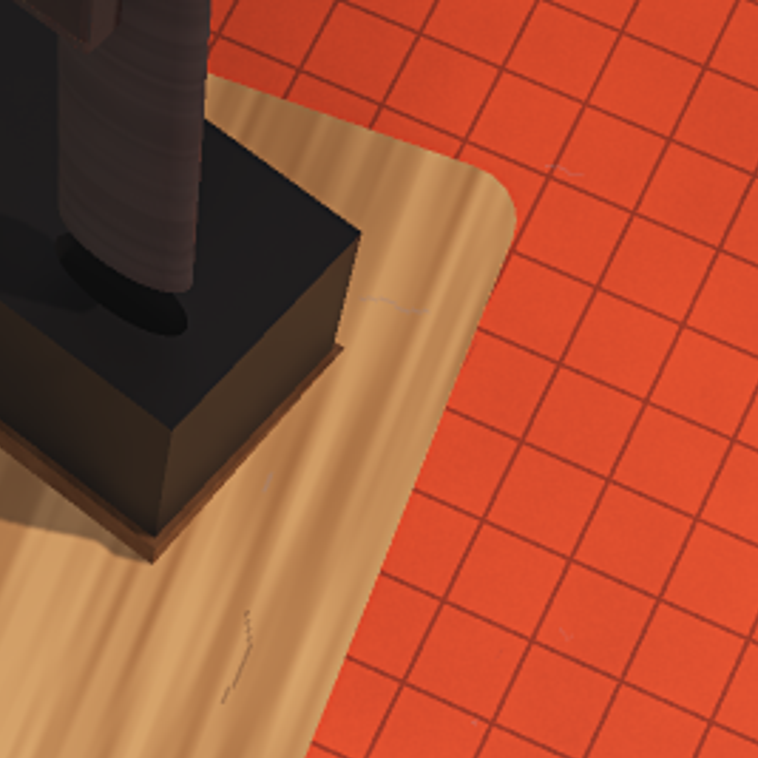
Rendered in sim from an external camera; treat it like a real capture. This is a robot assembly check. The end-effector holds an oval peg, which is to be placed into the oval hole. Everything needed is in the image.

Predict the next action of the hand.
Tilt the oval peg's tail end 3 degrees right, pivoting on its tip. Then push it straight in.
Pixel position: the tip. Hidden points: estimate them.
(125, 246)
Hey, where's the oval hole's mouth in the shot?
(120, 284)
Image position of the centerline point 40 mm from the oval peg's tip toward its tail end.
(131, 67)
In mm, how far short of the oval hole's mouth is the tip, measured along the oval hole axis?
10 mm
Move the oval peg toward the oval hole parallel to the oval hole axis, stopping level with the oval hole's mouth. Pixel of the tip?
(120, 283)
